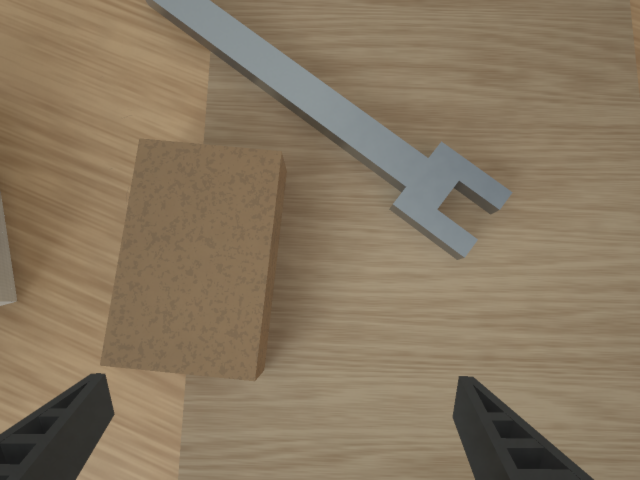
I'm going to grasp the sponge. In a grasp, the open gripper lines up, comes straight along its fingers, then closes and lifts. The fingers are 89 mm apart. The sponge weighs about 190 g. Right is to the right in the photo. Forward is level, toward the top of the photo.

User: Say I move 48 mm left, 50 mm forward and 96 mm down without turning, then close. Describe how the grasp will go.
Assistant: It's held firmly, and lifts cleanly.
